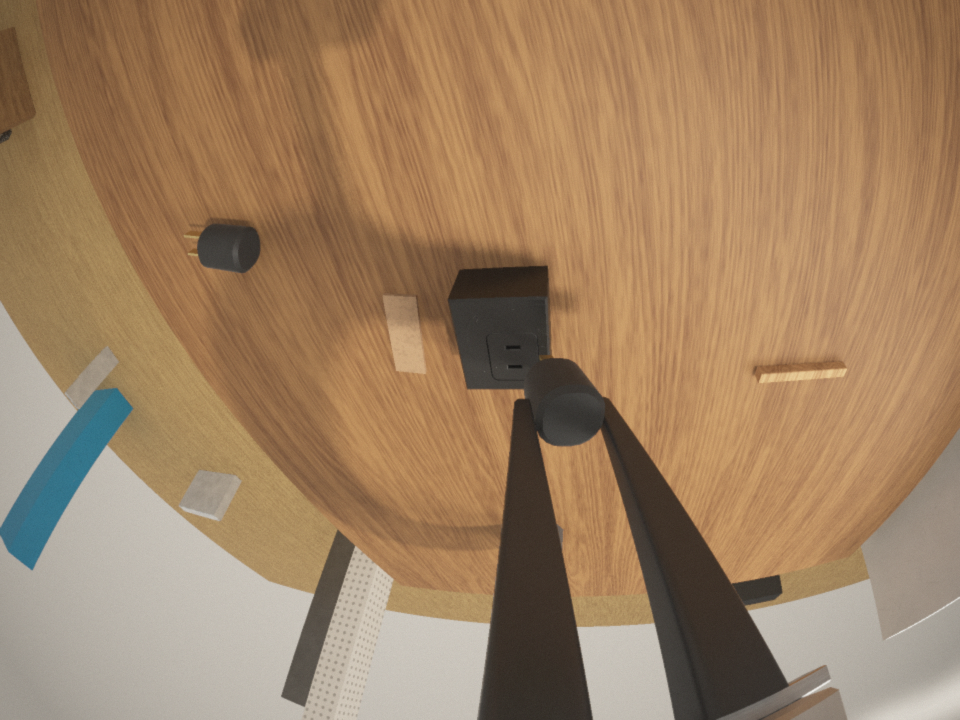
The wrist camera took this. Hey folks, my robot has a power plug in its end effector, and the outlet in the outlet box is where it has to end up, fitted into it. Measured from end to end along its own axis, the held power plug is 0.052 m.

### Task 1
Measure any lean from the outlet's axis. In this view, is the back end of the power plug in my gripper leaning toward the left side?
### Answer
No
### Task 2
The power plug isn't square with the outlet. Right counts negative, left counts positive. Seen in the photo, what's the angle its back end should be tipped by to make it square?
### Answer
11.4°
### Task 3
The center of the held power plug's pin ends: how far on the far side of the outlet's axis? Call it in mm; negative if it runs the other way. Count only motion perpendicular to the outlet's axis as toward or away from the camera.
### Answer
-1
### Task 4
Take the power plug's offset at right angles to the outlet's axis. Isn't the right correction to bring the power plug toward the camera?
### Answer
No
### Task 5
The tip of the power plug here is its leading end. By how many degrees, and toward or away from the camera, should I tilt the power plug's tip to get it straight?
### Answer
21.5 degrees, toward the camera.
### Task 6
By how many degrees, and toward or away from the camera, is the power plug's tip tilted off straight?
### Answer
21.5 degrees, away from the camera.
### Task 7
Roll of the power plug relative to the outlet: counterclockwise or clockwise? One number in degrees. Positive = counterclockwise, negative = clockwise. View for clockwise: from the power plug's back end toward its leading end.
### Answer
-7.7
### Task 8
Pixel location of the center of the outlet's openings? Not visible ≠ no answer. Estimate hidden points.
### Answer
(513, 357)
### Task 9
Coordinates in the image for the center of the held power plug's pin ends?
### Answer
(544, 368)
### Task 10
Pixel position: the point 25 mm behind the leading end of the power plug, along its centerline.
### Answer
(556, 389)
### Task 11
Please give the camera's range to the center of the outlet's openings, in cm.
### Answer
20.2 cm
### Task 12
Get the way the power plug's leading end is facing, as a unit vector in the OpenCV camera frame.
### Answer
[-0.06, -0.34, 0.94]
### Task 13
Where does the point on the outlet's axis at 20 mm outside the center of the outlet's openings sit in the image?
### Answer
(509, 385)
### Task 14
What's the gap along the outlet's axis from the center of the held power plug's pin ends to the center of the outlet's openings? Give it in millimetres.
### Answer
7 mm
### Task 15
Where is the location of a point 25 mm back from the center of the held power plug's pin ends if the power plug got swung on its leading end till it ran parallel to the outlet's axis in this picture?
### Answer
(542, 406)
